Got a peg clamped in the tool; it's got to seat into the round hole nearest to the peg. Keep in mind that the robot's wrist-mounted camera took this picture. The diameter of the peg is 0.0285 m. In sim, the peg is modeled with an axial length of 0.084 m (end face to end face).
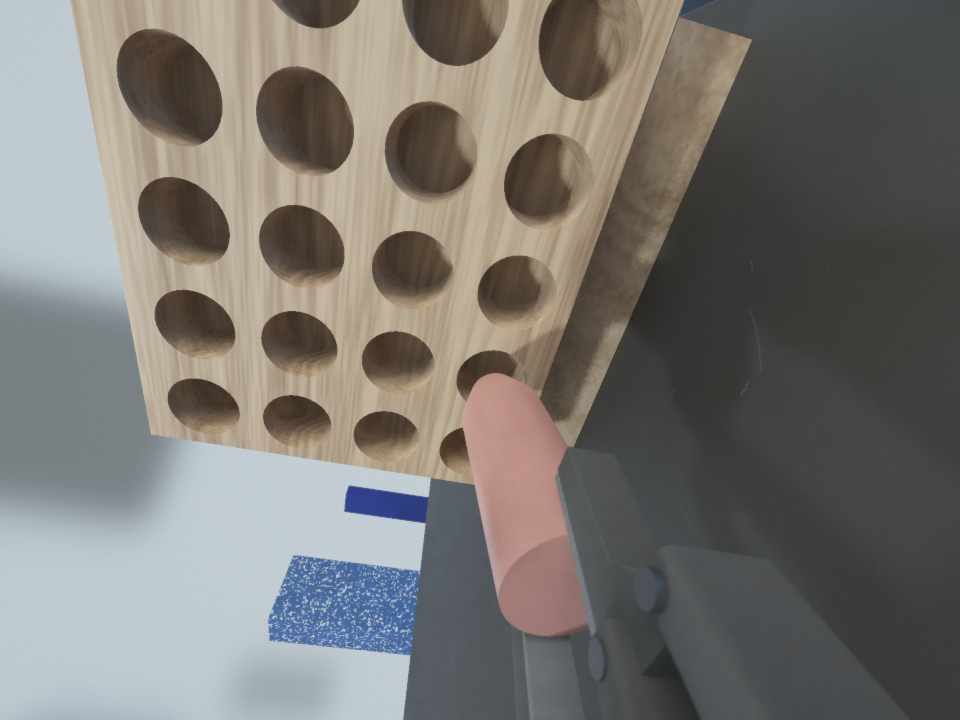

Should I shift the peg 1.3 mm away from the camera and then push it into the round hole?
Not yet. Swing the peg's tail end 8° left and 6° away from the camera, pivoting on its tip. Then make that move, and slide it straight in.

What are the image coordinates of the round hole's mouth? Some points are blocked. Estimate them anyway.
(491, 381)

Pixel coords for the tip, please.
(494, 394)

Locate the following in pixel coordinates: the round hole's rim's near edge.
(488, 350)

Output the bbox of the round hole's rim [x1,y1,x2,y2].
[456, 350, 526, 410]

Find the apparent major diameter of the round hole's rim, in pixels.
70 px

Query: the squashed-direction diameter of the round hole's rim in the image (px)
59 px

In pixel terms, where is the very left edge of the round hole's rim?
(456, 384)

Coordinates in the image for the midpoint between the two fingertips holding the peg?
(556, 526)

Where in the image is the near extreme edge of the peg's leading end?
(492, 373)

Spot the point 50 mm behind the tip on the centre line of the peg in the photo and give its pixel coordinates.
(526, 478)

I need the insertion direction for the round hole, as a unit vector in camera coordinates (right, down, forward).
[-0.01, -0.48, 0.87]

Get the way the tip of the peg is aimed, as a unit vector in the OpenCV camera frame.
[-0.13, -0.38, 0.91]

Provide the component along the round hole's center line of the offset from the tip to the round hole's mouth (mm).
11.6 mm

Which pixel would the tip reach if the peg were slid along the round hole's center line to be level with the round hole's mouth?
(492, 378)

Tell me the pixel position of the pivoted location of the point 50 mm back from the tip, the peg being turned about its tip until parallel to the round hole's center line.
(503, 494)
